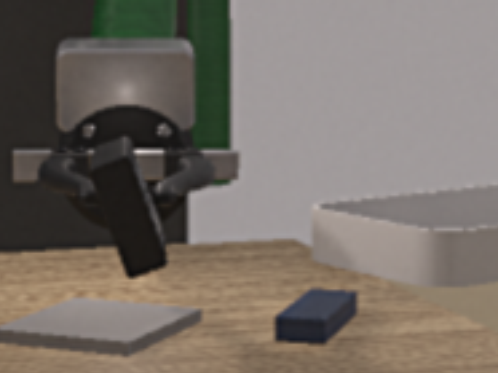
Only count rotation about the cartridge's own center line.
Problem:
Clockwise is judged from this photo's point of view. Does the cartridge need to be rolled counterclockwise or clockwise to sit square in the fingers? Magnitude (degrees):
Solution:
19° clockwise

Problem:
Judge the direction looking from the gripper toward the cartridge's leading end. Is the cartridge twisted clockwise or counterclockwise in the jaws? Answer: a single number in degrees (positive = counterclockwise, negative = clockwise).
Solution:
-19

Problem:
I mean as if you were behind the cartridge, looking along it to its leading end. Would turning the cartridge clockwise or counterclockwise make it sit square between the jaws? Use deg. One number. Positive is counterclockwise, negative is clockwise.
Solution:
19

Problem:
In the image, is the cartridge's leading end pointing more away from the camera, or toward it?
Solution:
Toward

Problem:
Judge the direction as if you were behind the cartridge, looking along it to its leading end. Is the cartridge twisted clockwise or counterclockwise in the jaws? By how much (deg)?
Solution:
19° clockwise
